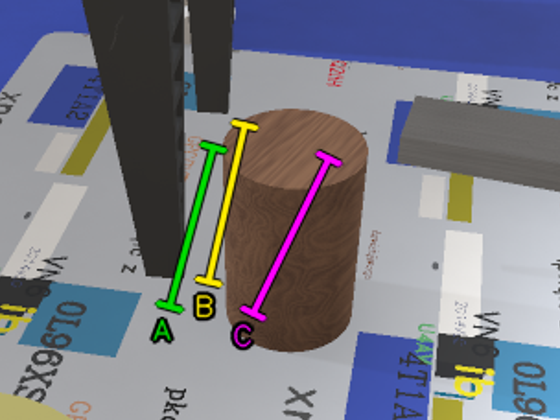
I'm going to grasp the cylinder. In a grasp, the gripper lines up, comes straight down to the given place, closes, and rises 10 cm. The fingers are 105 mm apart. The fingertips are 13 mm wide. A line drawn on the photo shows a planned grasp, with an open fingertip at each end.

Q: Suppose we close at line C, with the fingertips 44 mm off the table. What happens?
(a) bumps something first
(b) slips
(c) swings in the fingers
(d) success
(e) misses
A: d
